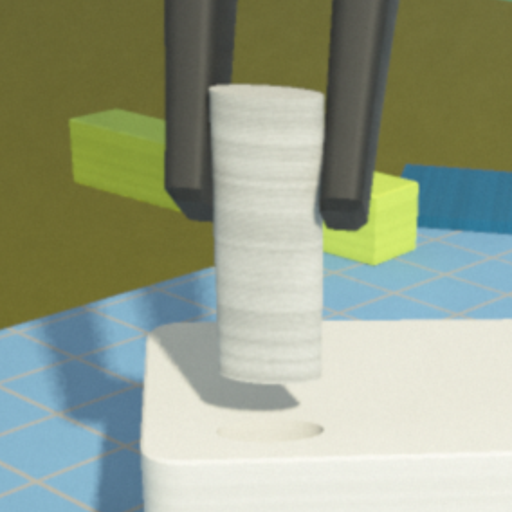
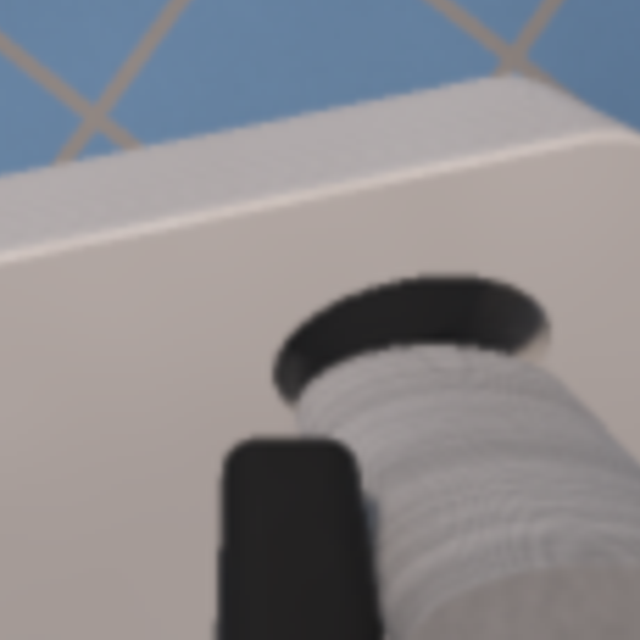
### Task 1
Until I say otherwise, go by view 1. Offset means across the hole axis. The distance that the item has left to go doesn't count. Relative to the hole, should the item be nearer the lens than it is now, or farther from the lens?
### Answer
Nearer
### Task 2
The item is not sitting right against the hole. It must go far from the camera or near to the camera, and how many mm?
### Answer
Near to the camera, by 1.9 mm.
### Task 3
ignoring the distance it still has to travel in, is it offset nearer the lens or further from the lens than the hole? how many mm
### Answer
further from the lens, 1.9 mm
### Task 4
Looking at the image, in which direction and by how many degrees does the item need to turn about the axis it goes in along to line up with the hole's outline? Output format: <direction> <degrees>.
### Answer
counterclockwise 12
